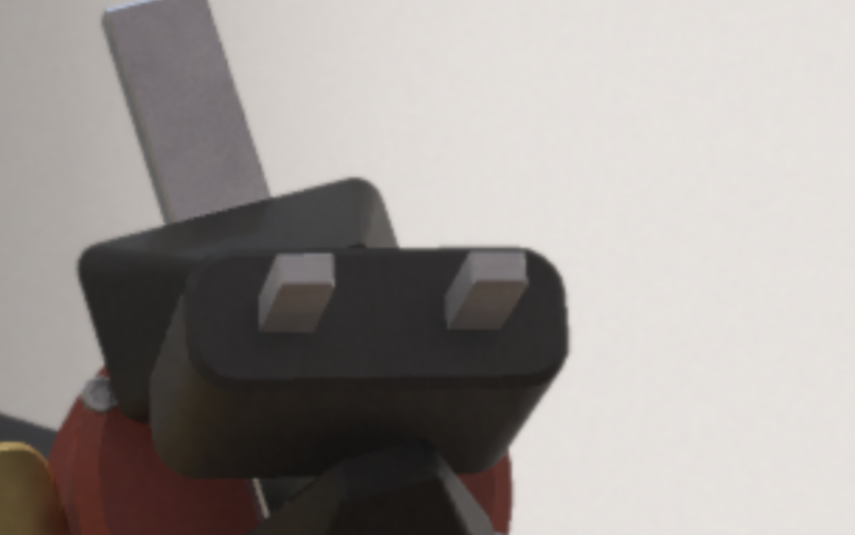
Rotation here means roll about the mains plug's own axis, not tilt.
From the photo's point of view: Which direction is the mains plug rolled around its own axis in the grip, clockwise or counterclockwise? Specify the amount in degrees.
clockwise, 14.5°

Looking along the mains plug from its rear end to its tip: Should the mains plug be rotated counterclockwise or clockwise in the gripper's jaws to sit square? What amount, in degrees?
clockwise, 14.5°

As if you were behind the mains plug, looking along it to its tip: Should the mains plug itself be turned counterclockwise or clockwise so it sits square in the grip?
clockwise

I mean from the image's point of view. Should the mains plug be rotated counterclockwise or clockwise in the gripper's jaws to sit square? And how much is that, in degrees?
counterclockwise, 14.5°
